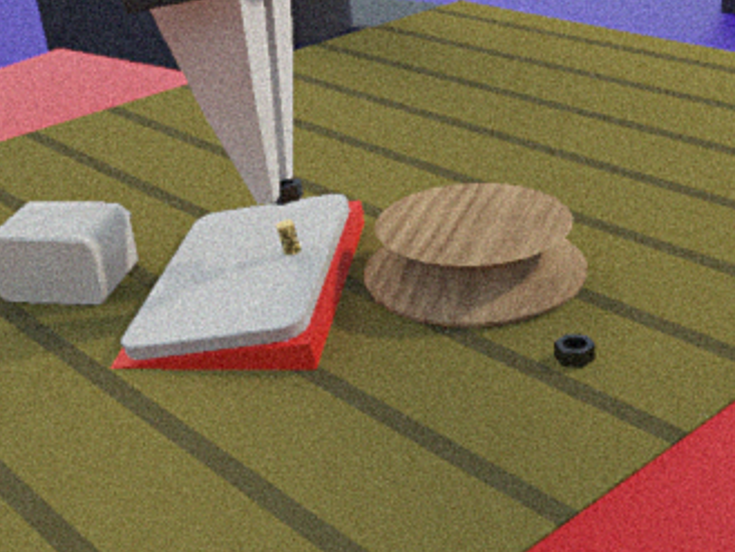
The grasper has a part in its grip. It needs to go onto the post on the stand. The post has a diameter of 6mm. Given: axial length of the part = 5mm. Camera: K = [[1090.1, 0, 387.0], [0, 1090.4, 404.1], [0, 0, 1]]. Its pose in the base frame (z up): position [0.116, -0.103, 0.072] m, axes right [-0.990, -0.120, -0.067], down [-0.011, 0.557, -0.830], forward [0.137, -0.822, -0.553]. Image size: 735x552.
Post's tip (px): [284, 223]
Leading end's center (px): [287, 199]
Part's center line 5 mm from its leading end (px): [283, 184]
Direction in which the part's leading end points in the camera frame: [0.19, 0.87, 0.46]
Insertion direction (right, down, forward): [0.21, 0.82, 0.53]

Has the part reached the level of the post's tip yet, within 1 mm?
No
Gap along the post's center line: 7.0 mm
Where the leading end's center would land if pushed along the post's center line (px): [293, 220]
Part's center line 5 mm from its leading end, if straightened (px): [282, 184]

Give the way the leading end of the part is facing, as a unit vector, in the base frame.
[-0.14, 0.09, -0.99]

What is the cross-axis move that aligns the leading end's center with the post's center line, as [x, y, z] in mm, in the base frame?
[2.6, 1.0, -0.4]

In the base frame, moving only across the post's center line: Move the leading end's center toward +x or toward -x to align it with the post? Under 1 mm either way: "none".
+x
